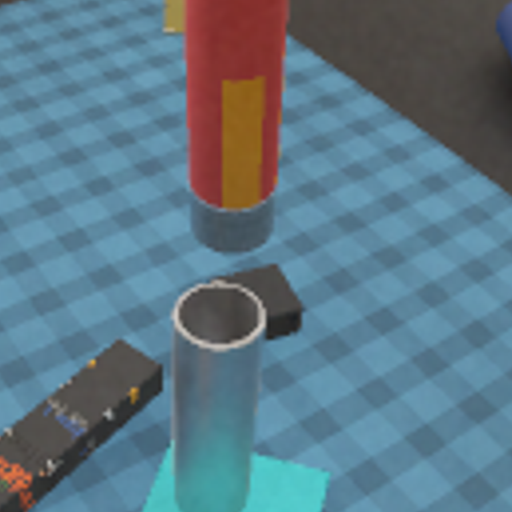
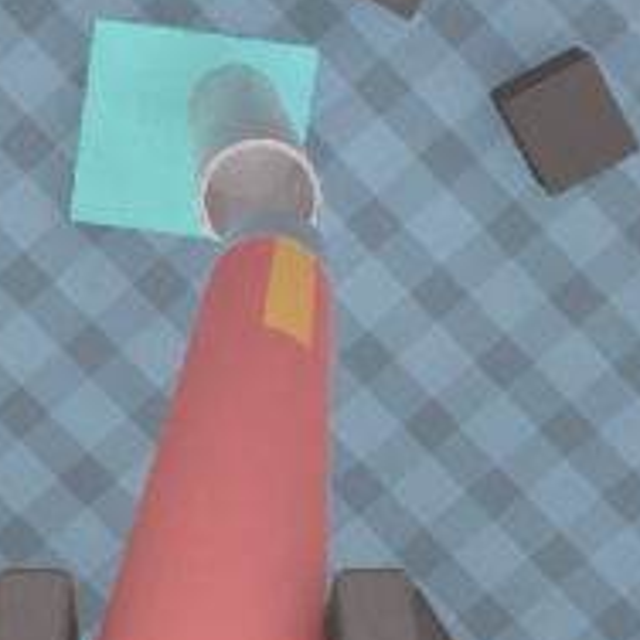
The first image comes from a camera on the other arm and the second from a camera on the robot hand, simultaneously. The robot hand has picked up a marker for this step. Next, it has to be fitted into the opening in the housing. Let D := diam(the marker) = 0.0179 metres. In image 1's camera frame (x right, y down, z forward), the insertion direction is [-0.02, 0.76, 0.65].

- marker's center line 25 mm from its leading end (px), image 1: (233,138)
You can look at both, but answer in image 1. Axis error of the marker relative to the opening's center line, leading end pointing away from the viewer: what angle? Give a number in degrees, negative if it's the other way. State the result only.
8.1
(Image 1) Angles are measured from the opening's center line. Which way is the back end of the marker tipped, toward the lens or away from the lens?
Toward the lens
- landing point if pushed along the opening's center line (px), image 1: (227,314)
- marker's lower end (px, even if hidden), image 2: (273,263)
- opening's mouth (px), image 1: (219,313)
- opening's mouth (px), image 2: (259,200)
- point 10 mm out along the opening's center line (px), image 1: (220,282)
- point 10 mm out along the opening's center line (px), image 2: (264,217)
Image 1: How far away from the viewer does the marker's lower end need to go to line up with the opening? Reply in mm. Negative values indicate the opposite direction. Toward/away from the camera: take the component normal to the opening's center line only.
0.2
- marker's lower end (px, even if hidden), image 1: (232,225)
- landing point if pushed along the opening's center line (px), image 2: (259,211)
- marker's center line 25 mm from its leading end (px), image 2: (264,326)
